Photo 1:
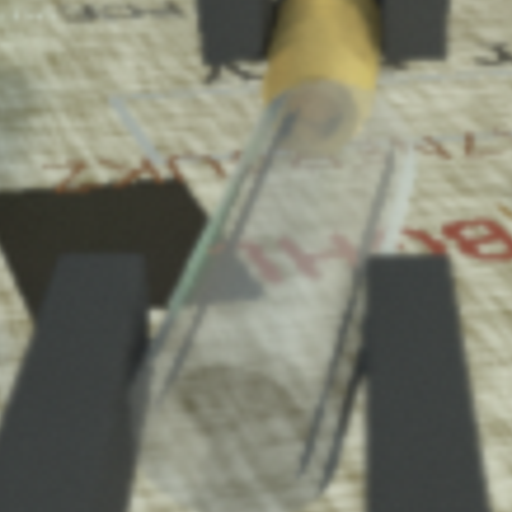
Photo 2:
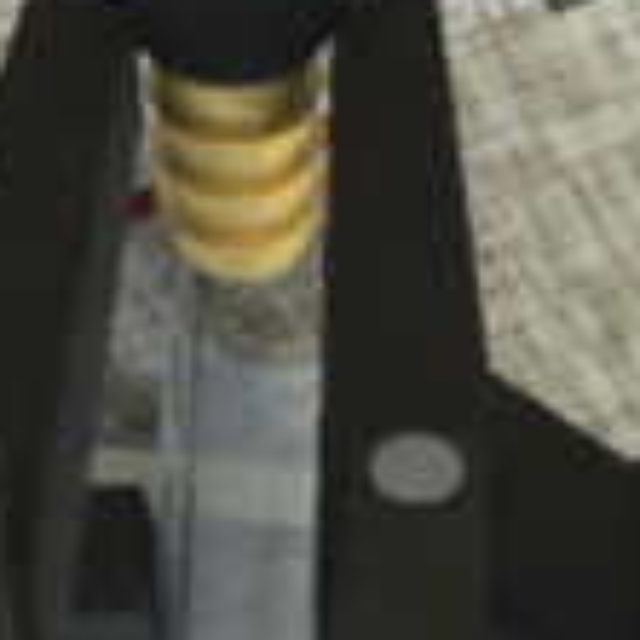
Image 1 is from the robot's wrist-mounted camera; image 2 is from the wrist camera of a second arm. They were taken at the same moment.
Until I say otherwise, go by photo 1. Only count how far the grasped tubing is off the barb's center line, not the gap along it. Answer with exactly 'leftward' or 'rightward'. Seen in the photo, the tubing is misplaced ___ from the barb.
rightward

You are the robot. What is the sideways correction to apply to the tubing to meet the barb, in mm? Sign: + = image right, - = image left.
-3 mm

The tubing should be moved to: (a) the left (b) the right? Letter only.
a

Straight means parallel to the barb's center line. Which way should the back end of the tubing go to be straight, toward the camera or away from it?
Away from the camera, by 1.6°.

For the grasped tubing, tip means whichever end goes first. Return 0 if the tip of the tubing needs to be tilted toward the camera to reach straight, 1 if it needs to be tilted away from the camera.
0

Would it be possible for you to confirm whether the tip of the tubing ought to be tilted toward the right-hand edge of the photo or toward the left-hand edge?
It ought to be tilted toward the left-hand edge.

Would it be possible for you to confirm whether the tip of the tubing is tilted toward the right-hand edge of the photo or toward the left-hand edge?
It is tilted toward the right-hand edge.

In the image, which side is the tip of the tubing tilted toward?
Right
